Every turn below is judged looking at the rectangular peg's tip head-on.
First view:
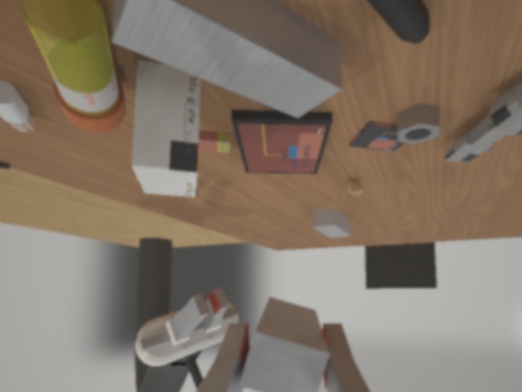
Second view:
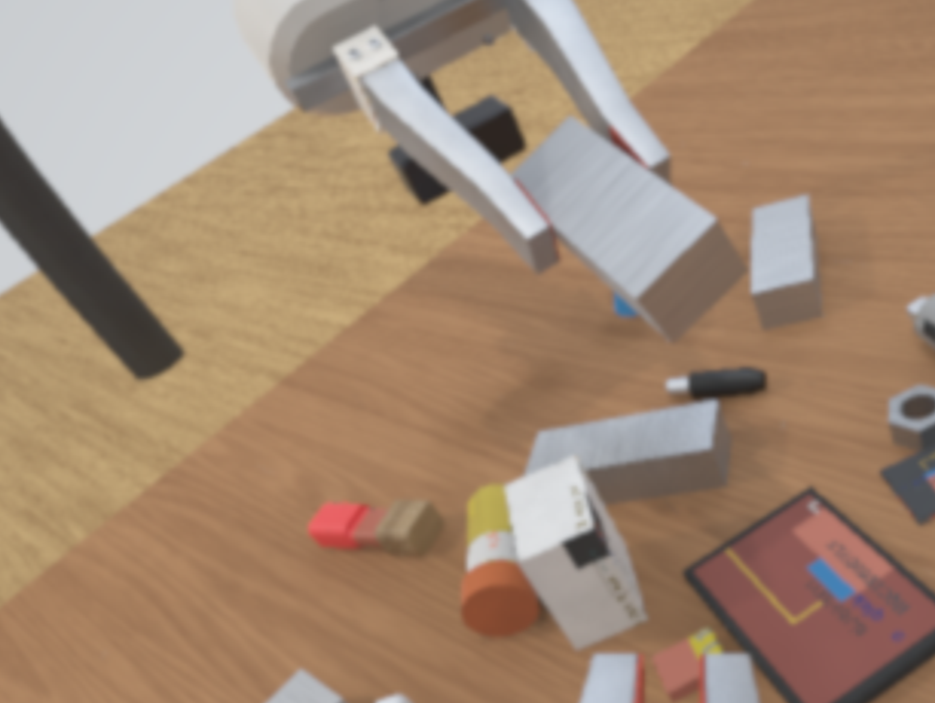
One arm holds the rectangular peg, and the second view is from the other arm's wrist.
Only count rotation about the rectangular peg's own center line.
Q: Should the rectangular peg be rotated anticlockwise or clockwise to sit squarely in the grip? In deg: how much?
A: 16° clockwise
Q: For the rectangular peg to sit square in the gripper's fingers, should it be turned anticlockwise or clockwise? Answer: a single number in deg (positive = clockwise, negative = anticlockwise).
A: 16
